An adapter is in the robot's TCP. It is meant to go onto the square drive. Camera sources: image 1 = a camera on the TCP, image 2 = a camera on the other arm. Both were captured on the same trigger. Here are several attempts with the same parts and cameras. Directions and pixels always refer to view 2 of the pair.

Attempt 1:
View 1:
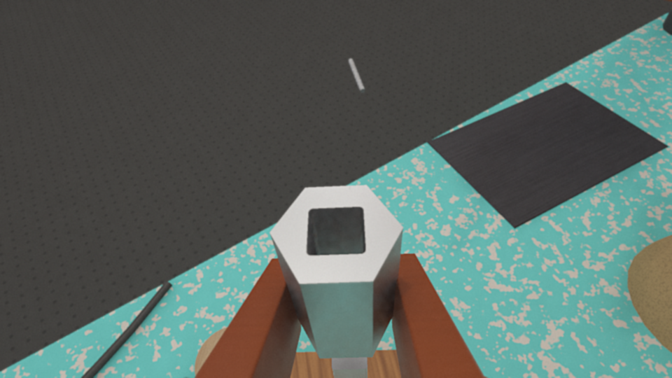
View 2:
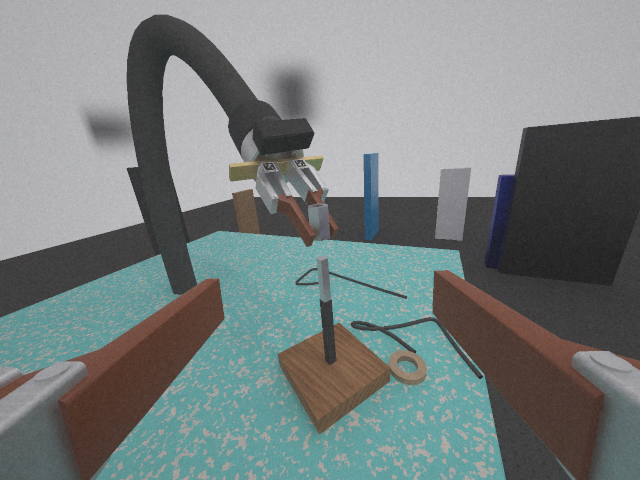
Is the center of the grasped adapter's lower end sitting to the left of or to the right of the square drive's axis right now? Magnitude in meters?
0.0000 m

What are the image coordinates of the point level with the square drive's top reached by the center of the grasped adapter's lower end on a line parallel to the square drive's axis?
[322, 258]

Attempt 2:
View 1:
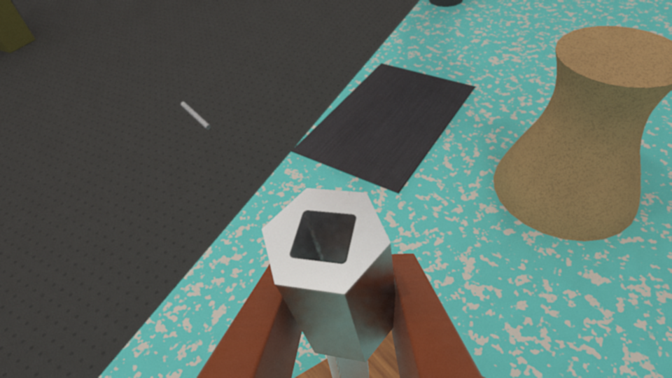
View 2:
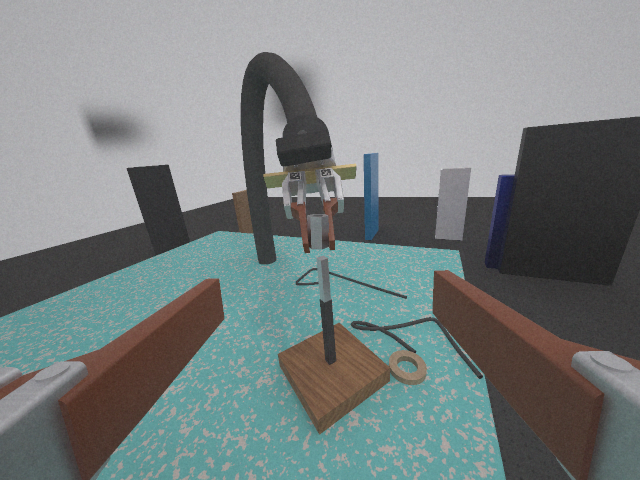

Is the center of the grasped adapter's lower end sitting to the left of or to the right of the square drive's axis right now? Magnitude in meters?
Left, 0.0028 m

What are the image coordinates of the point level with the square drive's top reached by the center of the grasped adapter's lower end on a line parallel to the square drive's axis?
[319, 257]

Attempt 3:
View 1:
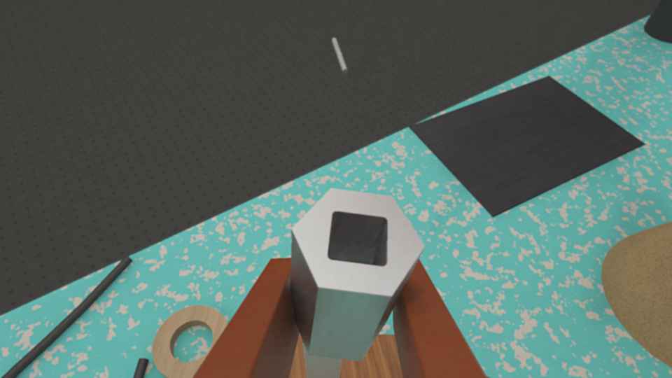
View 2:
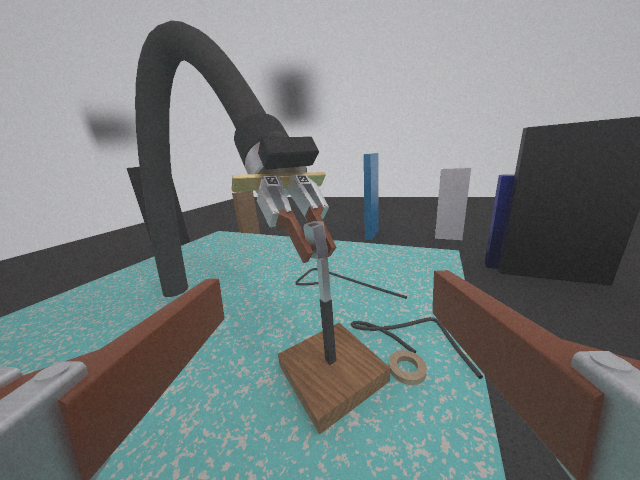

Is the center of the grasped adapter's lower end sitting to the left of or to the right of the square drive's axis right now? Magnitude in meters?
Left, 0.0032 m

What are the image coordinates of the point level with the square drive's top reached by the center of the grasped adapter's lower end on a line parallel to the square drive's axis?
[319, 259]

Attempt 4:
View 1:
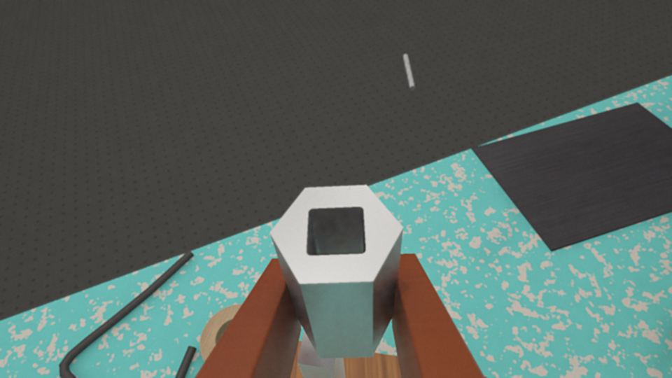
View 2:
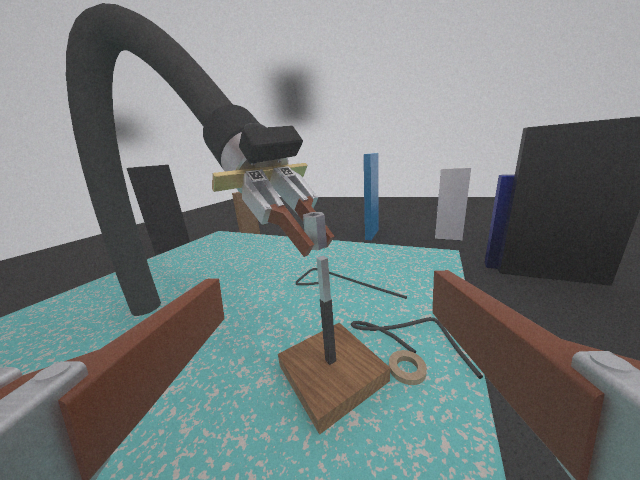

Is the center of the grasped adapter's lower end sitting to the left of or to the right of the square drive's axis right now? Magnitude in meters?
Left, 0.0049 m

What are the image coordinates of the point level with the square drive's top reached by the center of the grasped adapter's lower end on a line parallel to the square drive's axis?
[317, 260]
